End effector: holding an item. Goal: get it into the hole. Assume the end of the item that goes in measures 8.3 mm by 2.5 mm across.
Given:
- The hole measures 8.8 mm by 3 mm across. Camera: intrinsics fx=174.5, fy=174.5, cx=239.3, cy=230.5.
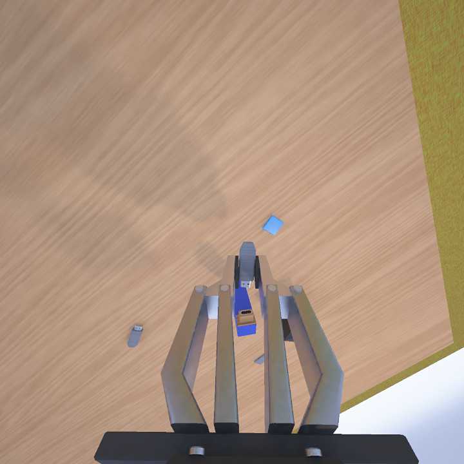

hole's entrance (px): (246, 312)
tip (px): (245, 286)
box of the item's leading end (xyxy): [240, 285, 250, 287]
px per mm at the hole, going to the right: 1.2
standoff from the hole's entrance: 24 mm
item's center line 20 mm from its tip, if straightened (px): (246, 266)
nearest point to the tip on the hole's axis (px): (246, 290)
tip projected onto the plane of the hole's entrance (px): (245, 307)

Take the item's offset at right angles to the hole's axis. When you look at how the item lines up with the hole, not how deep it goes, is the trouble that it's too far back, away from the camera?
Yes

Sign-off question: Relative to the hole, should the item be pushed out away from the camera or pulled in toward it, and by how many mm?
In toward the camera, 5 mm

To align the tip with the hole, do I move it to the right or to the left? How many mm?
right, 1 mm

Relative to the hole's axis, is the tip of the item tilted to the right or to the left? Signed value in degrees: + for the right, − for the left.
-1.5

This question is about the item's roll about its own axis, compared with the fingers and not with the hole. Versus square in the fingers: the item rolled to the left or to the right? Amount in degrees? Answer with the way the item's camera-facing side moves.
Unclear from this view: probably between 7.0° left and 21.0° right. I'd look again from closer, or from another side.

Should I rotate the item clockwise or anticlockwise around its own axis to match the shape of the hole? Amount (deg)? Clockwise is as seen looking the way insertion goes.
Unclear from this view: somewhere between 6.0° anticlockwise and 34.0° anticlockwise. A closer look or another angle would help.

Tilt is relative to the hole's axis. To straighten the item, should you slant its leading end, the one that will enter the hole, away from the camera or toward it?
away

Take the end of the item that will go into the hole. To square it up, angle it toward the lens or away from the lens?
Away from the lens
